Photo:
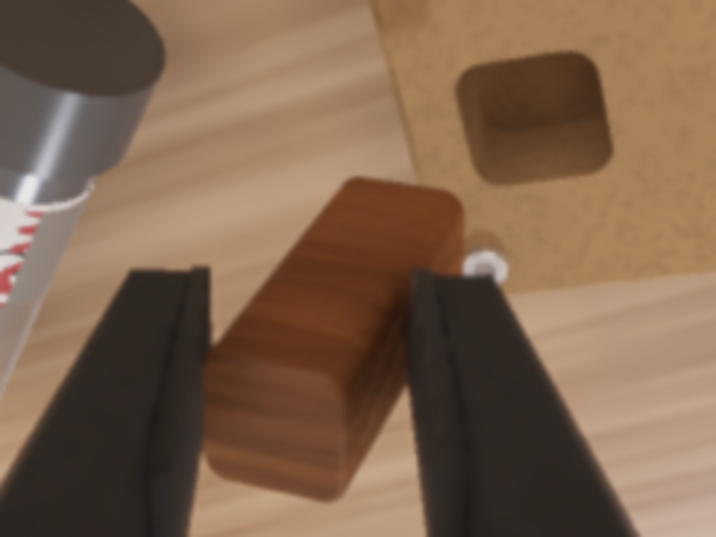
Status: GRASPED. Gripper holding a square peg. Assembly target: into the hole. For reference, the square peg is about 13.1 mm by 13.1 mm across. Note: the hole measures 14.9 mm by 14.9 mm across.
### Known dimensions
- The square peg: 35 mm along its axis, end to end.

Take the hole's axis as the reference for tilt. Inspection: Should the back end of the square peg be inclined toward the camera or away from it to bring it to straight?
The back end should be inclined 4° away from the camera.
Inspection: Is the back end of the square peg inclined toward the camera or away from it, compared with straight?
The back end is inclined 4° toward the camera.
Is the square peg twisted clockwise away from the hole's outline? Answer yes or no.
Yes
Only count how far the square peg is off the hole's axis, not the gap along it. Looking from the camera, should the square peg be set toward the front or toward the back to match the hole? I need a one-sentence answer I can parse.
It should be set toward the front.
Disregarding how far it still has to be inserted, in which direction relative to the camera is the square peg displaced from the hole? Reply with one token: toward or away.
away
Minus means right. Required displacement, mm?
-11.4 mm
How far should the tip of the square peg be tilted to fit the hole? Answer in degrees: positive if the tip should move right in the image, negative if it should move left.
-12°
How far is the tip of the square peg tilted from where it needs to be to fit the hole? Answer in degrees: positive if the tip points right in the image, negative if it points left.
+12°
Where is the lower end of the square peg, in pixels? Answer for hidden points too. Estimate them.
[402, 238]
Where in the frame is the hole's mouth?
[534, 120]
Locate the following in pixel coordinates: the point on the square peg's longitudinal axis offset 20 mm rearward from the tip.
[333, 340]
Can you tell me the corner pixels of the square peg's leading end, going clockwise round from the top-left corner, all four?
[345, 175], [462, 194], [458, 300], [346, 279]
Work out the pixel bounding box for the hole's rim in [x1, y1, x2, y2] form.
[448, 45, 618, 190]
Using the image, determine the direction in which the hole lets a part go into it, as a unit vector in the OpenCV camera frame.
[0.16, -0.56, 0.82]
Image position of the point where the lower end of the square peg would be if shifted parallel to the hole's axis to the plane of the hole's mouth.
[416, 172]
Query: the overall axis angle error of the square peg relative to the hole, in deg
13 deg
